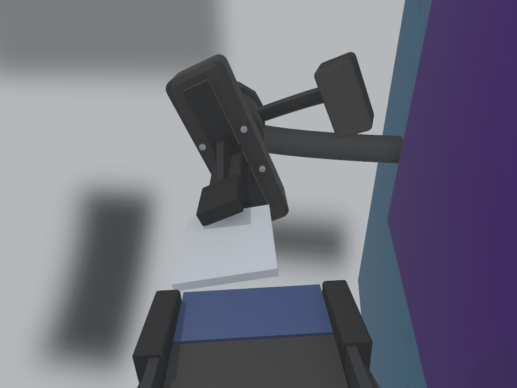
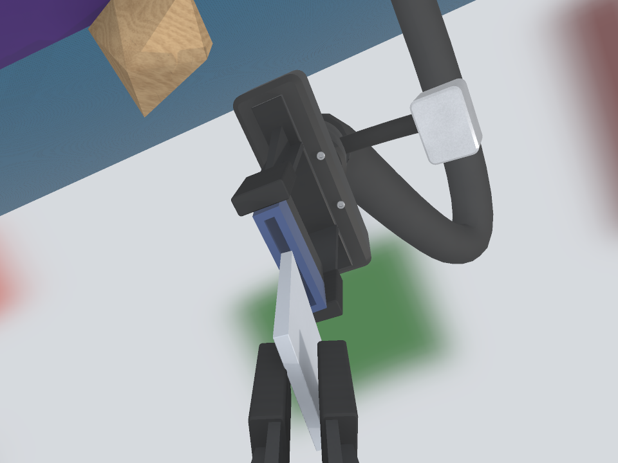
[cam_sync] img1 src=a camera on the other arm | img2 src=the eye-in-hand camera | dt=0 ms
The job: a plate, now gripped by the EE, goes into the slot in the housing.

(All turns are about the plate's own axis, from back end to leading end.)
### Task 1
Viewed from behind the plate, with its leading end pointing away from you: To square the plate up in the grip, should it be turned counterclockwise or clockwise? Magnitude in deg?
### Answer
clockwise, 13.9°
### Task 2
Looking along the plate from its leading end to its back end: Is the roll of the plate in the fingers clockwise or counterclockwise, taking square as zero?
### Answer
clockwise
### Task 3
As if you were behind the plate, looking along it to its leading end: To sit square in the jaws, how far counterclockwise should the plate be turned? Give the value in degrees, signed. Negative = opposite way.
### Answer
-13.9
